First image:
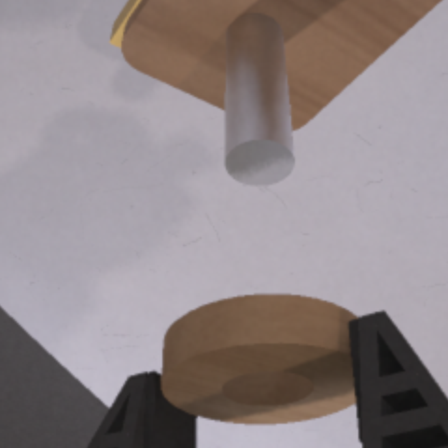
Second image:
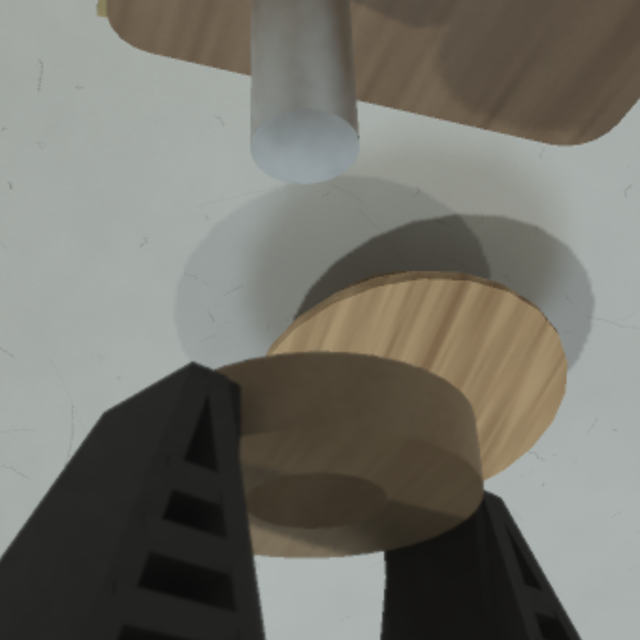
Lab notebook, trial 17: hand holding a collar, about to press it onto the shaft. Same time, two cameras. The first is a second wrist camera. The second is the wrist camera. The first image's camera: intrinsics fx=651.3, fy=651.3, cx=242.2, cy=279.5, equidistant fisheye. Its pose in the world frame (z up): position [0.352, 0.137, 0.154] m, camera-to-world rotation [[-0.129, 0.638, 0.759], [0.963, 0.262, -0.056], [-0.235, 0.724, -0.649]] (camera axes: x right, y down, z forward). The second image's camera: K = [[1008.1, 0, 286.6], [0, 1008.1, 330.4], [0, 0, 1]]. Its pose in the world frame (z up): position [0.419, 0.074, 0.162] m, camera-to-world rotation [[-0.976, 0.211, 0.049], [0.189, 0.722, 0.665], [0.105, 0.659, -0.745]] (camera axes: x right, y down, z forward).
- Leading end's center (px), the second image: (313, 431)
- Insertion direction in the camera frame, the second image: [-0.01, -0.85, 0.53]

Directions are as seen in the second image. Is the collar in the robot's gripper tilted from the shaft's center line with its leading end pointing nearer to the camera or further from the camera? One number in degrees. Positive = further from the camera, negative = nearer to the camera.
0.0
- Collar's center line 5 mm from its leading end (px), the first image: (267, 379)
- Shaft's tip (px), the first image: (259, 163)
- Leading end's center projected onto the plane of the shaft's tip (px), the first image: (259, 163)
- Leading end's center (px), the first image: (266, 344)

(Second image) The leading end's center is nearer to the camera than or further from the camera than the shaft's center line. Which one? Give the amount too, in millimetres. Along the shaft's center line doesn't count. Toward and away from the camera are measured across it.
0.0 mm
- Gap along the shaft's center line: 31.8 mm
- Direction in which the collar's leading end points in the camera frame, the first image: [-0.01, -0.85, 0.53]
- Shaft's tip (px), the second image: (304, 148)
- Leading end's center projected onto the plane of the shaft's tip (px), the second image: (305, 148)
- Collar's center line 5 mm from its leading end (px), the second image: (315, 485)
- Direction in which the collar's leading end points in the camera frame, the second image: [-0.01, -0.85, 0.53]
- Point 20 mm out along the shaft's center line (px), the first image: (263, 269)

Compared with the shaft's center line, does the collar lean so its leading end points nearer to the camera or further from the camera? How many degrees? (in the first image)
0.0°
